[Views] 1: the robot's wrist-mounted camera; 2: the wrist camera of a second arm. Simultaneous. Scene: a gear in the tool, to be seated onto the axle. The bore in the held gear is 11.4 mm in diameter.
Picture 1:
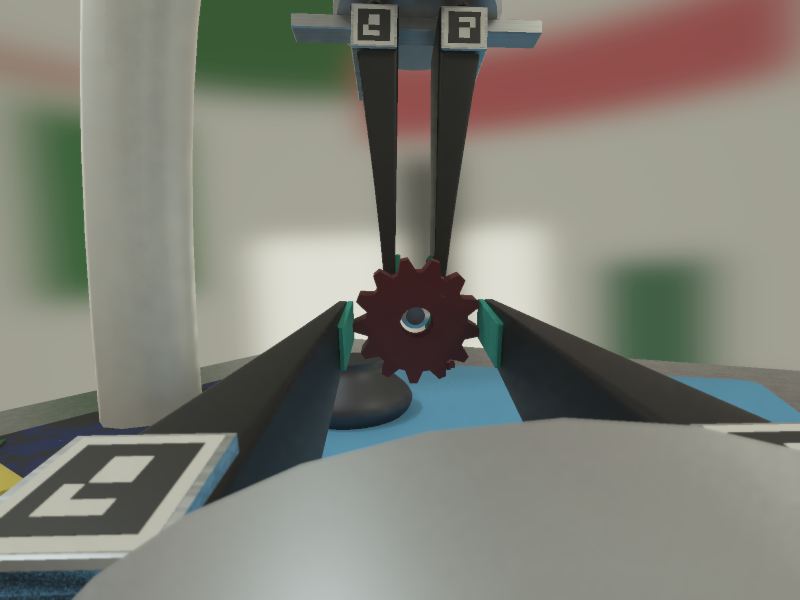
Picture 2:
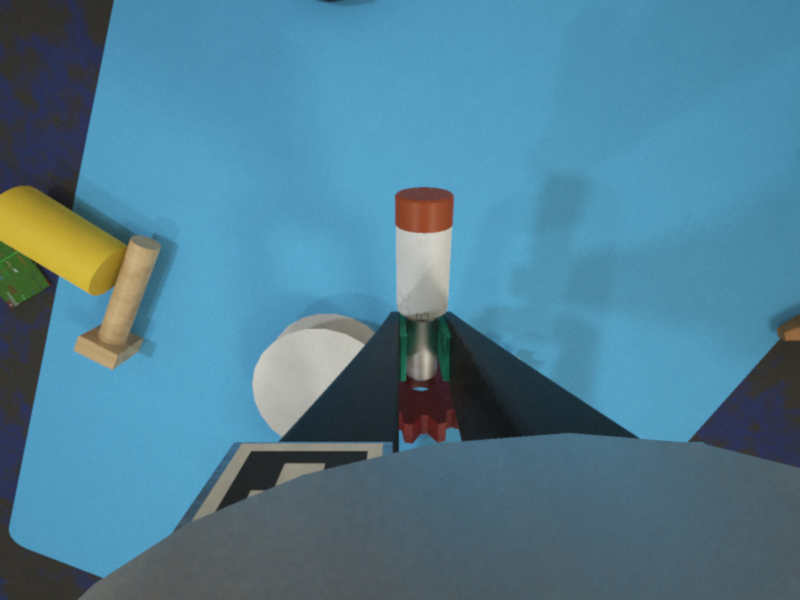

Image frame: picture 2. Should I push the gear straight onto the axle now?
Yes. It's lined up and straight, so slide it straight on.
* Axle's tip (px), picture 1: (415, 315)
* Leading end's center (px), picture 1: (415, 317)
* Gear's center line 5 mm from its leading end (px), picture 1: (416, 321)
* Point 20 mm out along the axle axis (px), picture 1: (419, 331)
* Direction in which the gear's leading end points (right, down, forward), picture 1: [-0.03, -0.21, 0.98]
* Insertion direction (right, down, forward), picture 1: [-0.03, -0.21, 0.98]
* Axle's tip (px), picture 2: (420, 374)
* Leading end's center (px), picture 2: (420, 379)
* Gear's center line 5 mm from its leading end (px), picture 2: (420, 390)
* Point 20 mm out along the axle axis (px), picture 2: (420, 417)
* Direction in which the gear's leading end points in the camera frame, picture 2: [-0.01, -0.88, -0.47]
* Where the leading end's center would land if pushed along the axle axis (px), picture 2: (420, 374)
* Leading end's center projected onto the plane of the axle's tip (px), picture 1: (415, 315)
